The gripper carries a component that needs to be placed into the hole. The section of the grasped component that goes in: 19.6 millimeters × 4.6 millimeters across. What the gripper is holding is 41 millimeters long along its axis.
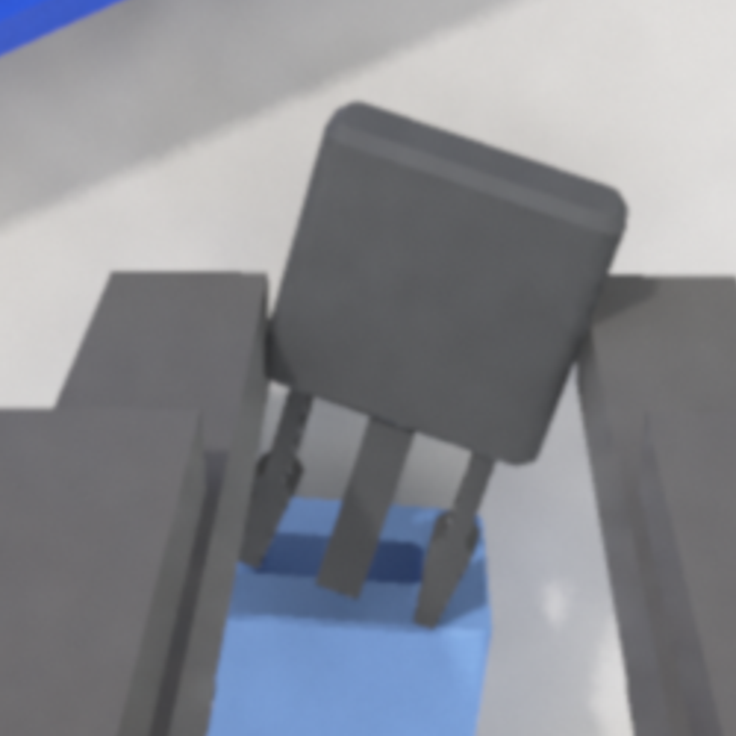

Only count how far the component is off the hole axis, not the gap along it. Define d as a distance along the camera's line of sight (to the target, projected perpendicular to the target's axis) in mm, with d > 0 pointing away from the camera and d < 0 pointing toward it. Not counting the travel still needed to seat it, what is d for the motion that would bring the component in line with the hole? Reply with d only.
5.1
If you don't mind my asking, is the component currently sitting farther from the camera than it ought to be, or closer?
closer
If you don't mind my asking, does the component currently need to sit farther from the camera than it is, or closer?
farther
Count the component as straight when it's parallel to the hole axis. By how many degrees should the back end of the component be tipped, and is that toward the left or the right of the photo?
10°, toward the left.
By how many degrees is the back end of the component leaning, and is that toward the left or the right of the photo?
10°, toward the right.
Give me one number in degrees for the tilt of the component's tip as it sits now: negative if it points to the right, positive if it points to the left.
+10°
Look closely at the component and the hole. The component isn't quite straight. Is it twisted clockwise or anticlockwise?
clockwise
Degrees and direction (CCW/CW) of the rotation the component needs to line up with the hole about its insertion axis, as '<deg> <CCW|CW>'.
11 CCW
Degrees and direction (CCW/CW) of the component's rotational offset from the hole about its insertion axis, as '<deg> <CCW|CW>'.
11 CW
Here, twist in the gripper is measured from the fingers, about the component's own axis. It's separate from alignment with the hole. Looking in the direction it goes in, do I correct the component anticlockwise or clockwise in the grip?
anticlockwise
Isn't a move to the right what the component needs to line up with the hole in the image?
No
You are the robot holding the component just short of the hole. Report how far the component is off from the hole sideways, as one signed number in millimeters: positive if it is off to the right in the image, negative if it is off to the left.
+3.2 mm
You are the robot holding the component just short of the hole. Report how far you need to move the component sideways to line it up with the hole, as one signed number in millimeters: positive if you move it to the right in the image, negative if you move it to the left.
-3.2 mm
